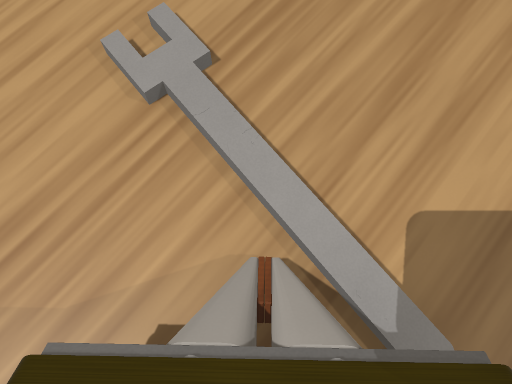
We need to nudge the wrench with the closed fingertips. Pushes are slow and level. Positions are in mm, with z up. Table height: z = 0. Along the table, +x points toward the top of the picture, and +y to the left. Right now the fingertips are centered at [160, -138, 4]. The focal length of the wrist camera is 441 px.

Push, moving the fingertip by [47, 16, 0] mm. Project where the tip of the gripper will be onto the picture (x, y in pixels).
[222, 144]

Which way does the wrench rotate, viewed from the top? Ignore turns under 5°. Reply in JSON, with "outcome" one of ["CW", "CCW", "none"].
{"outcome": "none"}
